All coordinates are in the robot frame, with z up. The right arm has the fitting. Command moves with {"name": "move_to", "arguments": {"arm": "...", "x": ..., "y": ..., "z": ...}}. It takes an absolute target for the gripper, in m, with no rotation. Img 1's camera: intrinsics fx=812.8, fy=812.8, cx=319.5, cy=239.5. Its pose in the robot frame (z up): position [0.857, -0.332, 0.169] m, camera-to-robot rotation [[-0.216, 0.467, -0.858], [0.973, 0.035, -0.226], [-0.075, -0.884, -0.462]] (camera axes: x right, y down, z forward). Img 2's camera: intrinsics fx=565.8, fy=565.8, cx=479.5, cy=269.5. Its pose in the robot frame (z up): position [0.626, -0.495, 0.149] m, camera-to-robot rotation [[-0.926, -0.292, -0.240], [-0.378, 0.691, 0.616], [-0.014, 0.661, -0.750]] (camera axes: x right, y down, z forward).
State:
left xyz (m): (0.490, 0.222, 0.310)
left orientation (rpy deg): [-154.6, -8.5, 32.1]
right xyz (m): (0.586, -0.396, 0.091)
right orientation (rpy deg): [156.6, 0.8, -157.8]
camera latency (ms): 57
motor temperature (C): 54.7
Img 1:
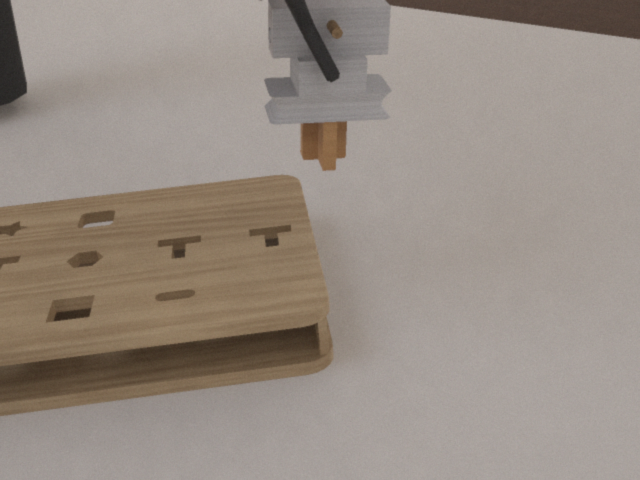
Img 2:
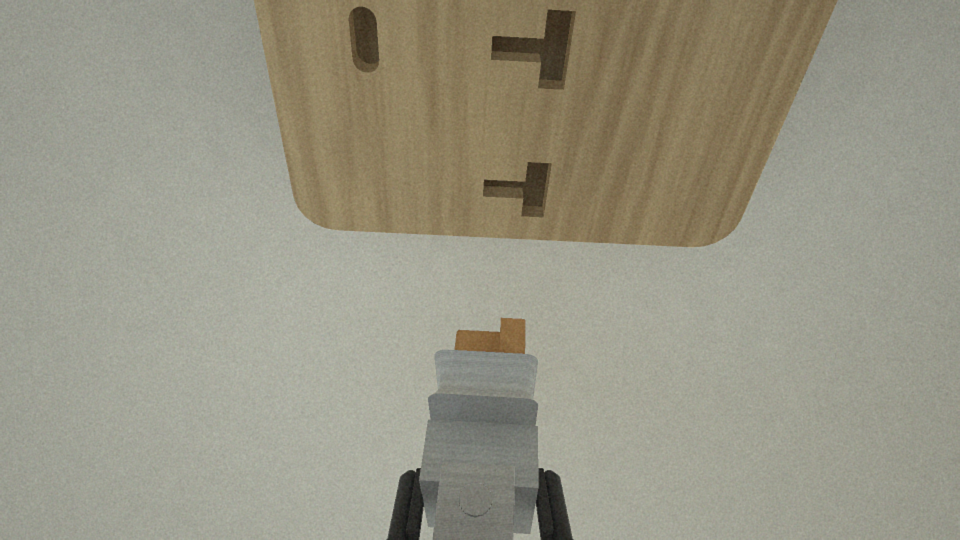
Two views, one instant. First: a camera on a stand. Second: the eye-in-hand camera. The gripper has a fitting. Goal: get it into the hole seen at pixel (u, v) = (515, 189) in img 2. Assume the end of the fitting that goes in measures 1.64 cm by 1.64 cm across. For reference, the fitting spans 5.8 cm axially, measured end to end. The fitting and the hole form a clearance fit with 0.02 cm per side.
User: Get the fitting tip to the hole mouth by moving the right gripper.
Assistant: {"name": "move_to", "arguments": {"arm": "right", "x": 0.589, "y": -0.419, "z": 0.060}}
